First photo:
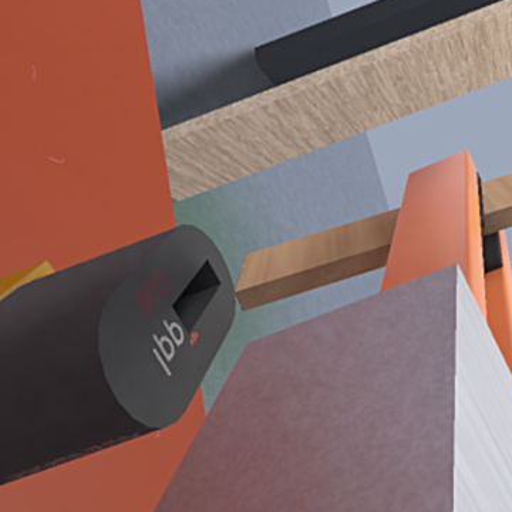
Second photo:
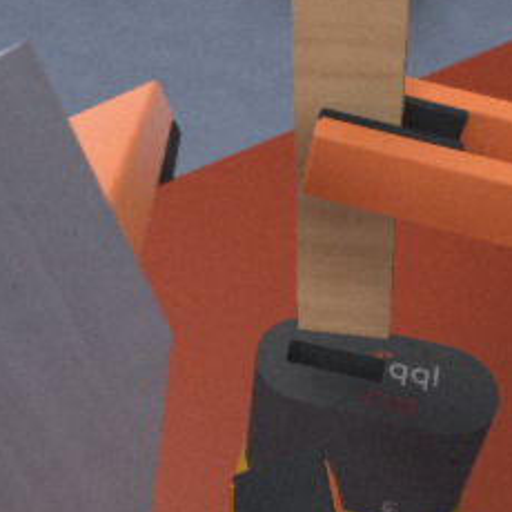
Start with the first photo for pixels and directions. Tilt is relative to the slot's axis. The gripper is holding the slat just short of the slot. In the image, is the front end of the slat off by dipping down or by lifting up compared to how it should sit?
up
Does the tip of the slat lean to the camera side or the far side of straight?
It leans to the camera side, by 10°.
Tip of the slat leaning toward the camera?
Yes
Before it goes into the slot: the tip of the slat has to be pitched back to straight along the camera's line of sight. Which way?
Away from the lens
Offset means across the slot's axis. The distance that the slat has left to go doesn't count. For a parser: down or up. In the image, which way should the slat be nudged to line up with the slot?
up
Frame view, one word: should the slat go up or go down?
up
